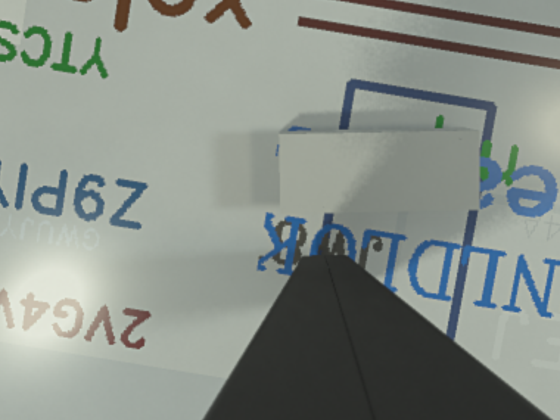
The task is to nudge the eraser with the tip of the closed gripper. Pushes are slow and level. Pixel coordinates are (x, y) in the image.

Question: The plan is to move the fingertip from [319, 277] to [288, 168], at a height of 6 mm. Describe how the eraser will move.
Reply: It slides, and turns clockwise by about 30° (seen from above).
